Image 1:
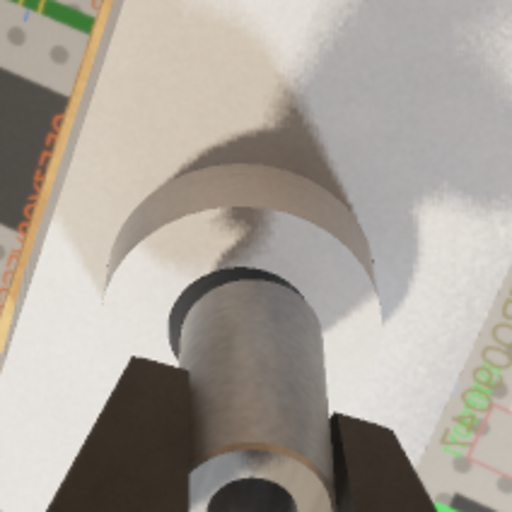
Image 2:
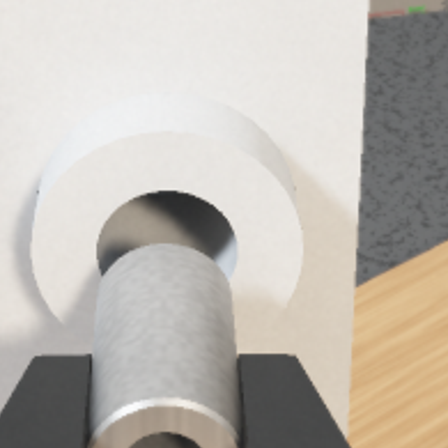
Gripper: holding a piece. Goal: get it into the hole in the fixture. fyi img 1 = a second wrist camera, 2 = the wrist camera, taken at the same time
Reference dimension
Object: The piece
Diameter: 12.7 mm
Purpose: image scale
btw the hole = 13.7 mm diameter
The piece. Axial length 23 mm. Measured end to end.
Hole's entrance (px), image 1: [240, 330]
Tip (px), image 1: [251, 341]
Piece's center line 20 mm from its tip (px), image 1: [252, 490]
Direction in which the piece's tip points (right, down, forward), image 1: [-0.01, -0.36, 0.93]
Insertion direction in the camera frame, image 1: [-0.01, -0.36, 0.93]
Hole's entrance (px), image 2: [167, 252]
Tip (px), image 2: [164, 302]
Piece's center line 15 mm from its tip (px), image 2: [165, 405]
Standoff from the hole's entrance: 5 mm
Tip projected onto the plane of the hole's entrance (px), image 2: [164, 273]
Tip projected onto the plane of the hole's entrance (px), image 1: [251, 310]

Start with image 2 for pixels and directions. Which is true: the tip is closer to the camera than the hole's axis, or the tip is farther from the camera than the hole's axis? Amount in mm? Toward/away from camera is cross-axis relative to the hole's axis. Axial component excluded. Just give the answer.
Farther, 2 mm

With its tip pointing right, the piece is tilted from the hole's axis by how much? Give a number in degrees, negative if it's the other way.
0

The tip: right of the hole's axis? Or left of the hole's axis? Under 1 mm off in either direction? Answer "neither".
neither
